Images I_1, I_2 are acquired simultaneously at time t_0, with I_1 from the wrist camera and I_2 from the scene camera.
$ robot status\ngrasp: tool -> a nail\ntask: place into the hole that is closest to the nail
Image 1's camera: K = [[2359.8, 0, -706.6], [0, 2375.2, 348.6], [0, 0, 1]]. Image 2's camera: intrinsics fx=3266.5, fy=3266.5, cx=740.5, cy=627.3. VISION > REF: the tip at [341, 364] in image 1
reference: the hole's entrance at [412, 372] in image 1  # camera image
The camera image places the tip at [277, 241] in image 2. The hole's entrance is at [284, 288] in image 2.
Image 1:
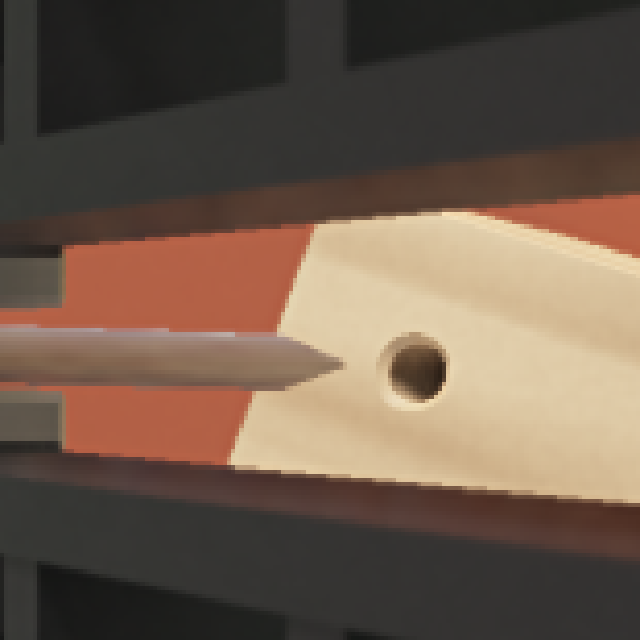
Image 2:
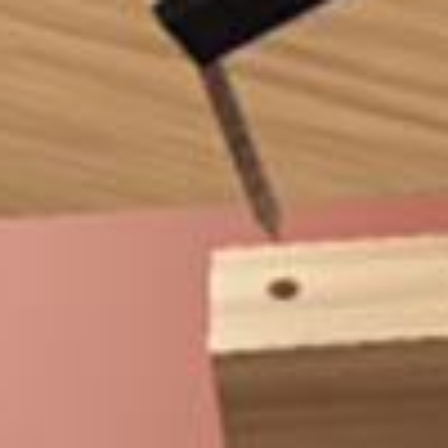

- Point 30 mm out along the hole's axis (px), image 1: [95, 323]
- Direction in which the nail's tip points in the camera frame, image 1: [0.91, 0.02, 0.40]
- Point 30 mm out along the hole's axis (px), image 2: [256, 86]
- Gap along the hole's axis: 7.4 mm
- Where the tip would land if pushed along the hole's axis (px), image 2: [284, 289]
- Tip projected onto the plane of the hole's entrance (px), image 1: [411, 375]
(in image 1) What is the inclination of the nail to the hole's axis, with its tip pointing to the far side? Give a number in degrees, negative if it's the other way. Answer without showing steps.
-11
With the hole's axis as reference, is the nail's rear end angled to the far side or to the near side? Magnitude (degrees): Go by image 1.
Far side, 11 deg
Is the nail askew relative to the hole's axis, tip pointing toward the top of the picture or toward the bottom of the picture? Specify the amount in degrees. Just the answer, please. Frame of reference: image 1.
Up, 5 deg
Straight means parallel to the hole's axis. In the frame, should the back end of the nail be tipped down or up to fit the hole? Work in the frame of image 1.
up
